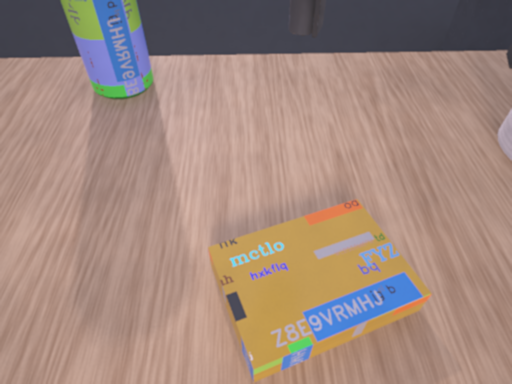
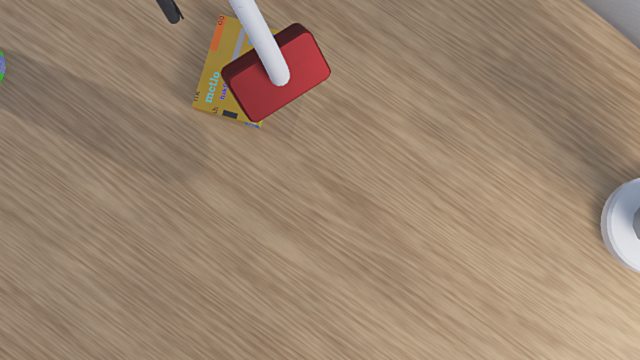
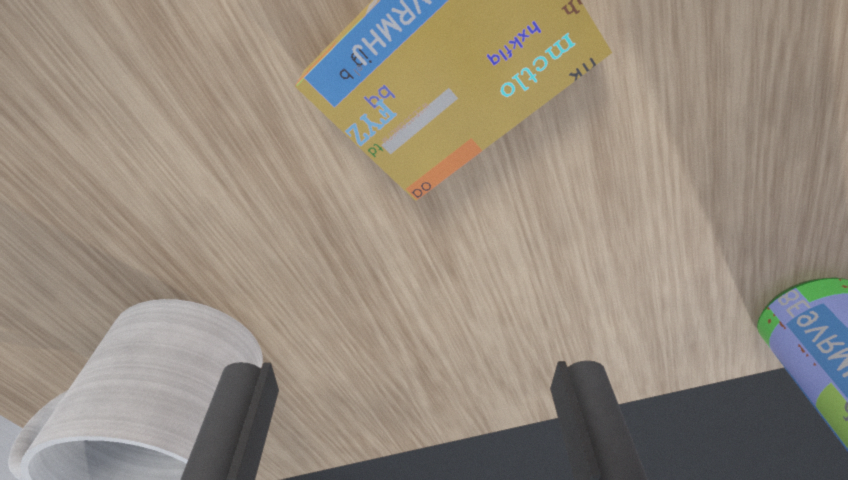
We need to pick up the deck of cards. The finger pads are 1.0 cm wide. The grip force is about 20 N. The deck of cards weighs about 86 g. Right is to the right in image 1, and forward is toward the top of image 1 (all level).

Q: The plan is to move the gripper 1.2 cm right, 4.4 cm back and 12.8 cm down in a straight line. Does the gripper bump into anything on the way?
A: Yes
